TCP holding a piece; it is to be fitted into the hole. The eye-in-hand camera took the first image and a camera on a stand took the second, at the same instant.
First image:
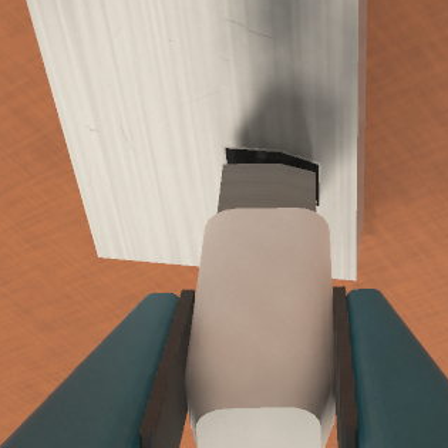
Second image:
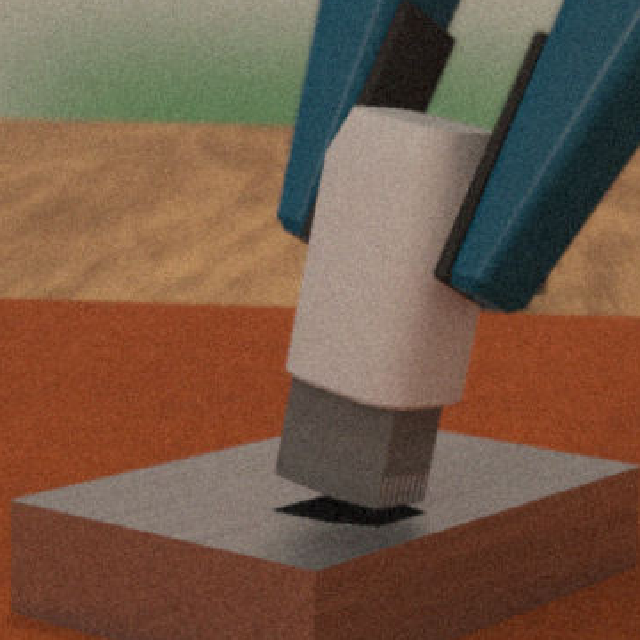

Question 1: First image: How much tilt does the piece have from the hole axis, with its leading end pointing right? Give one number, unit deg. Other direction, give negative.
-8
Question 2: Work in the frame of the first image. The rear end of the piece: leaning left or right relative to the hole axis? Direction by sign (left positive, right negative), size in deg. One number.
-8
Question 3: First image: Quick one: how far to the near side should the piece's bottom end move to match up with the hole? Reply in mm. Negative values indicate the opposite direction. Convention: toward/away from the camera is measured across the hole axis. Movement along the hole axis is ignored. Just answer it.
0.0
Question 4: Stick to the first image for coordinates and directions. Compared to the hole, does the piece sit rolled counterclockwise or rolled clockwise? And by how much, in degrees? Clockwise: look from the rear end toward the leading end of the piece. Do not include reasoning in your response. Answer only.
clockwise, 1°
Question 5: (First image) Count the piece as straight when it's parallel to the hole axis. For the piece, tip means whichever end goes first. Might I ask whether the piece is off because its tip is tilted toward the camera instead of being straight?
No
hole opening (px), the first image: (273, 181)
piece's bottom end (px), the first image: (270, 193)
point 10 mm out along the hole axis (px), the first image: (262, 225)
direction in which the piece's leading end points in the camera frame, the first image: [-0.03, -0.58, 0.82]
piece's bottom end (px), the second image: (354, 487)
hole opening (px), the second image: (353, 510)
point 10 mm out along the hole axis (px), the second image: (355, 430)
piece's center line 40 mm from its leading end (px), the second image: (415, 167)
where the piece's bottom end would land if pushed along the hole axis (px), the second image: (353, 510)
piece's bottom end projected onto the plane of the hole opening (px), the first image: (273, 181)
